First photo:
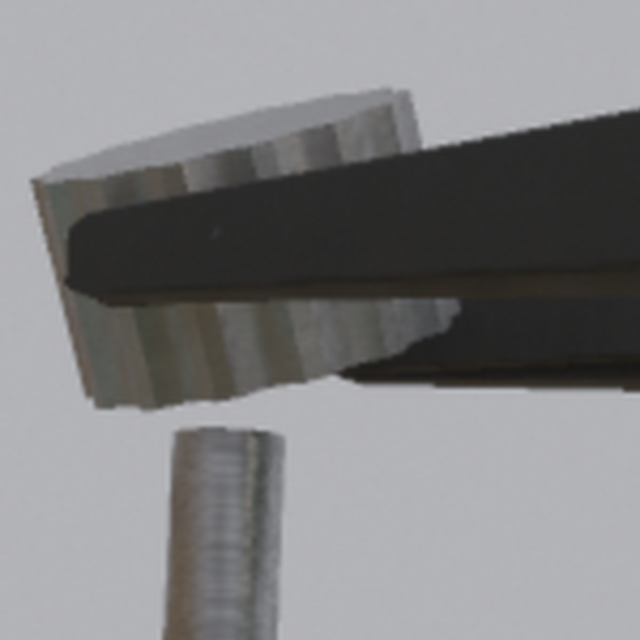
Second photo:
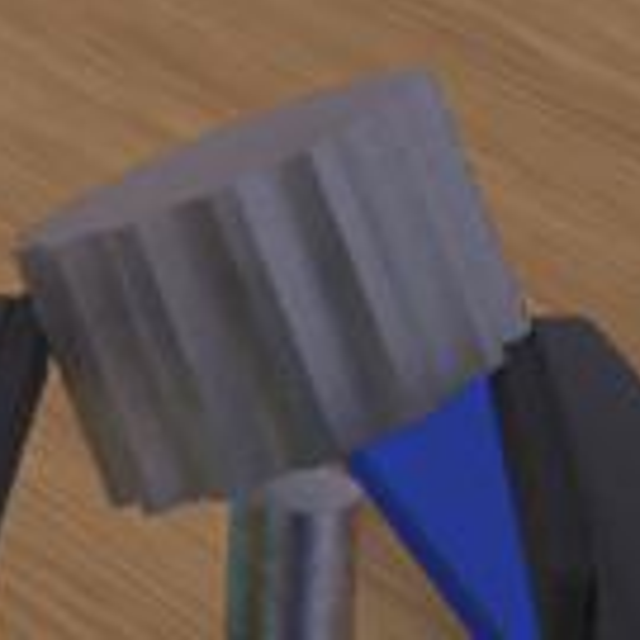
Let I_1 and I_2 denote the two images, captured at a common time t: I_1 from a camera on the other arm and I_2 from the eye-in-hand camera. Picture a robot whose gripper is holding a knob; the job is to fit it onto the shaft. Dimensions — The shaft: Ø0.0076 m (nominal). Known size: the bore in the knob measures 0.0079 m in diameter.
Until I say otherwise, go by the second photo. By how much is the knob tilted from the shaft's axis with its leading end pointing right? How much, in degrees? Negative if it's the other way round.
25

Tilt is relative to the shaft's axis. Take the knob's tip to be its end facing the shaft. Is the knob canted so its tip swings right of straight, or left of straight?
Right

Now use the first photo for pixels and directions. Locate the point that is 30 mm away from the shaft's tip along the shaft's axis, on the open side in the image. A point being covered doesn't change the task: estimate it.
[247, 3]

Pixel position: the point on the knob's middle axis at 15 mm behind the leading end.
[220, 136]

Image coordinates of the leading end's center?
[272, 353]

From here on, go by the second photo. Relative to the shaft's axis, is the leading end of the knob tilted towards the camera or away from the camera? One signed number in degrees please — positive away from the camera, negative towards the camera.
-4

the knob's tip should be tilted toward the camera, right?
no

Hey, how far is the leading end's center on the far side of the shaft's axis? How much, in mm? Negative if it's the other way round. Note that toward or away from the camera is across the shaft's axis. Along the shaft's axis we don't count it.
-2.4

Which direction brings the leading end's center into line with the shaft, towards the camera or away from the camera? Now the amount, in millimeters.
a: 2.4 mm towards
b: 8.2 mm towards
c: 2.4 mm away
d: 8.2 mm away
c

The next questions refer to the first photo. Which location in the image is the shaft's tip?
[229, 435]

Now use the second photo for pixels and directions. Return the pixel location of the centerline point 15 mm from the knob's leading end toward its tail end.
[223, 156]

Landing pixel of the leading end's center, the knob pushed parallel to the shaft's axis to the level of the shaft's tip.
[316, 503]

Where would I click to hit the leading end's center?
[321, 404]

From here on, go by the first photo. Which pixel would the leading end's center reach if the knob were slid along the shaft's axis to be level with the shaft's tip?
[268, 436]

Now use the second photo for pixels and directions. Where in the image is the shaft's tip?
[296, 488]
